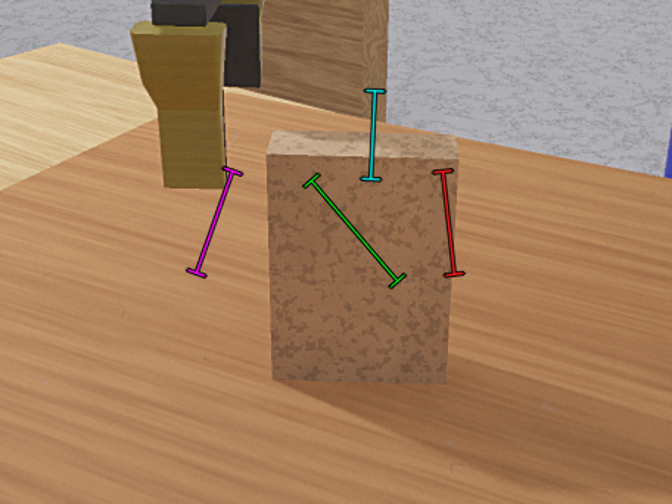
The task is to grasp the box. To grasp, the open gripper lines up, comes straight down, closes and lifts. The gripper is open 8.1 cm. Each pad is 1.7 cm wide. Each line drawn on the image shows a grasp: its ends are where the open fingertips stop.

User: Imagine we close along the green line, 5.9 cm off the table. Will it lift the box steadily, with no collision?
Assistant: Yes
